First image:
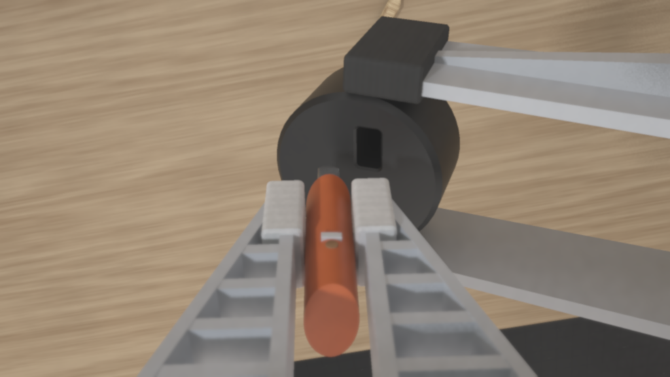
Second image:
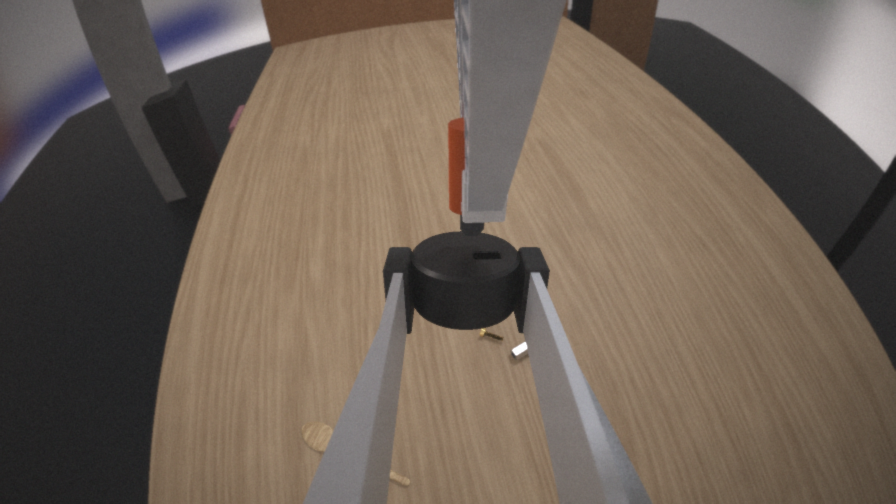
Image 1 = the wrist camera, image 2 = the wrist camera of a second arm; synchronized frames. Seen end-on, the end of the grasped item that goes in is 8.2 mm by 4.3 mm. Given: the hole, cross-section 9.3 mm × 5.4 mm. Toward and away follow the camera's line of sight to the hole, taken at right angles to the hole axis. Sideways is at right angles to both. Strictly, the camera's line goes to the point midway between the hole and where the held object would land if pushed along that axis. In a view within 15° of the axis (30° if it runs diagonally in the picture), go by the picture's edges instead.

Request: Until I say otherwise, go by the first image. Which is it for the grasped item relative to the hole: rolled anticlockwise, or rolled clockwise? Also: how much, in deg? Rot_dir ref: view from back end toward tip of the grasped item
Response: Clockwise, 3 deg
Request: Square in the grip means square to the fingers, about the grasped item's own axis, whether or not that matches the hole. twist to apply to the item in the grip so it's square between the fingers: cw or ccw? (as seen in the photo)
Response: ccw
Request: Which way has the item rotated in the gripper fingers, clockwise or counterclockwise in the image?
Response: Clockwise
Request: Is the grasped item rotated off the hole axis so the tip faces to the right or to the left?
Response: Left
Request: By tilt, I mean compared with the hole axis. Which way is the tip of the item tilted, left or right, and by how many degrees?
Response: Left, 19 degrees
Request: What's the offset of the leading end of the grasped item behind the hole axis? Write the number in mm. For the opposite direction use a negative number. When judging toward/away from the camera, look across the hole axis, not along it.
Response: 7.9
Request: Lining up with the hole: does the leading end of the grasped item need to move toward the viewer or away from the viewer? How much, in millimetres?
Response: Toward, 7.9 mm
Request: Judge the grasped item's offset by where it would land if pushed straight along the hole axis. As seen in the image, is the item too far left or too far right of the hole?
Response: Too far left
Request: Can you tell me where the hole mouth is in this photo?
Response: (368, 149)
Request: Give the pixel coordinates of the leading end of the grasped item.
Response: (327, 174)
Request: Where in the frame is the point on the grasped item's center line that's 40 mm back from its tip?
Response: (331, 305)
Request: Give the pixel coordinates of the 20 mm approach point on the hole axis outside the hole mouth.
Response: (334, 198)
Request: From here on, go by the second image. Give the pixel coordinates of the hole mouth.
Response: (487, 255)
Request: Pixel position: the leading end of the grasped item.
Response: (471, 233)
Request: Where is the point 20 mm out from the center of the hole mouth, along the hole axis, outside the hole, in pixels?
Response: (489, 199)
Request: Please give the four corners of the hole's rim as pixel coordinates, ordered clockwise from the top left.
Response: (472, 251), (499, 251), (501, 258), (474, 259)
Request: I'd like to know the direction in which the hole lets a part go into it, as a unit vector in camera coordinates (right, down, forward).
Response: [0.00, 0.90, 0.44]
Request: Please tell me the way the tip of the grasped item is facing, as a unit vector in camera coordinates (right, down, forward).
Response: [0.01, 0.67, 0.74]
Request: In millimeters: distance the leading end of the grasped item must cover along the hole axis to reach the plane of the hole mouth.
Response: 4.8 mm
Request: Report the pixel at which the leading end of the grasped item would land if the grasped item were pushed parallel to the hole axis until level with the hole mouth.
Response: (471, 246)
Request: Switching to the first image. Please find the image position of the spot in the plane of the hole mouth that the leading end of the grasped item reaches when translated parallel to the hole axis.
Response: (335, 163)
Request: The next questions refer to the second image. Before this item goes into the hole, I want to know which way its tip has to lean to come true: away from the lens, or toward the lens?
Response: Toward the lens
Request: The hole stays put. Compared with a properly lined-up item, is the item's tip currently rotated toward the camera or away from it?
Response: The tip is rotated 22° away from the camera.
